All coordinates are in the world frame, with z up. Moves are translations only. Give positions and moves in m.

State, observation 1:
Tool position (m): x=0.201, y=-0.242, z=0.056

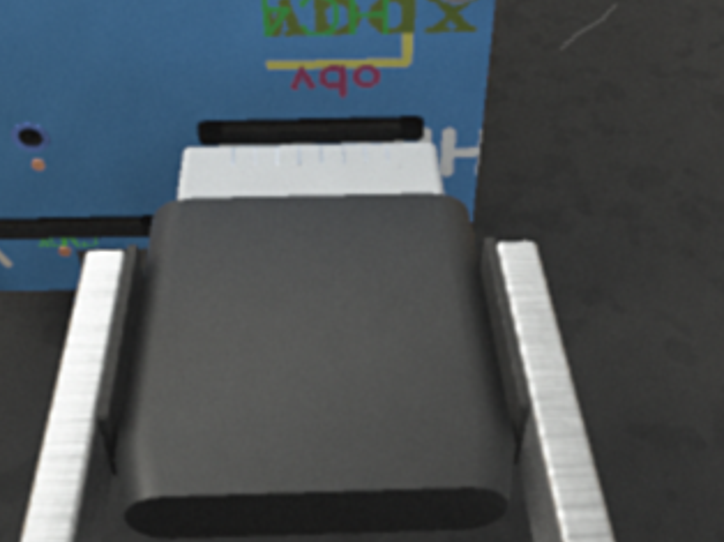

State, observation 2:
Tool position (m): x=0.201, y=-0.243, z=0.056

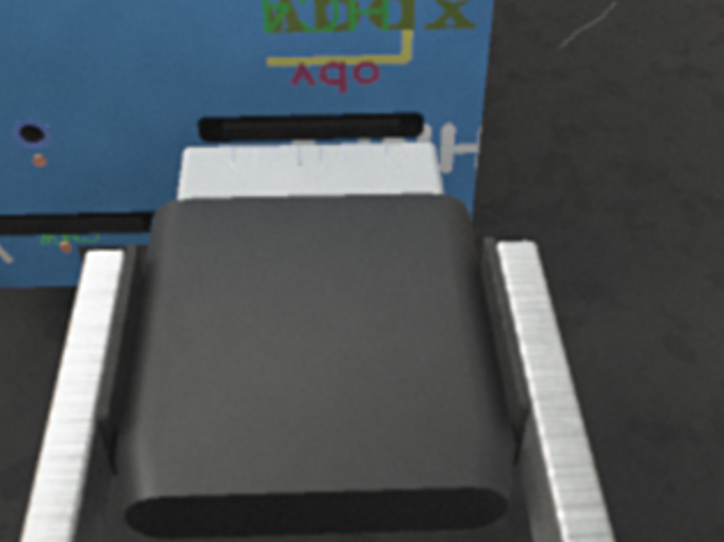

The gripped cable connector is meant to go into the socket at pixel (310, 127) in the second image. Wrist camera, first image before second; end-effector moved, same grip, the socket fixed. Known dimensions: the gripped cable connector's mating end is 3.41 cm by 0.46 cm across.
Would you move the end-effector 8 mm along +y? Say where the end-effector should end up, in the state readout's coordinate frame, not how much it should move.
x=0.201, y=-0.235, z=0.056
